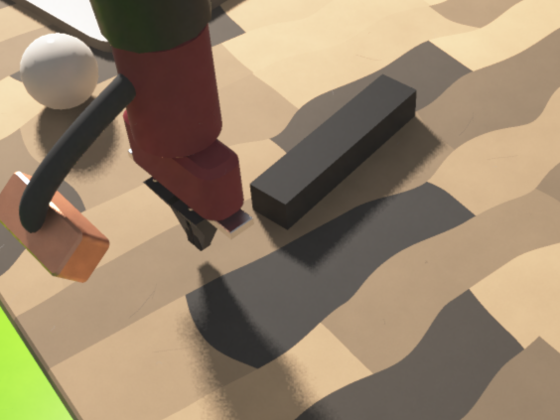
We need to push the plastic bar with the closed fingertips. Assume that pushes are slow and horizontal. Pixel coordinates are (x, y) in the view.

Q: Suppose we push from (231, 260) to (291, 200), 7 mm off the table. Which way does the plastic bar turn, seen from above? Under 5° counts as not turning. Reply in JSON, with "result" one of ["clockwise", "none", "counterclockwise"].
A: {"result": "none"}
